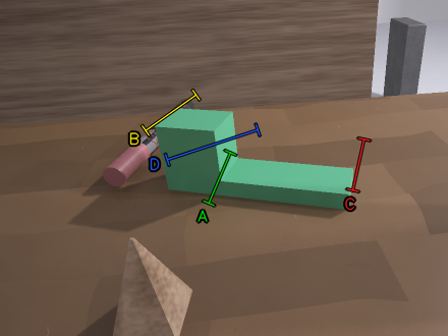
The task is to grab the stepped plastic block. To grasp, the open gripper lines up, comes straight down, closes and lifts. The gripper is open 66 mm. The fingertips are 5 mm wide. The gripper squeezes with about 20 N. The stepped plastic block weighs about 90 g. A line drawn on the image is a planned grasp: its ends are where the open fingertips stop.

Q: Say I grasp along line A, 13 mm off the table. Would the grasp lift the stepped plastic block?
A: Yes
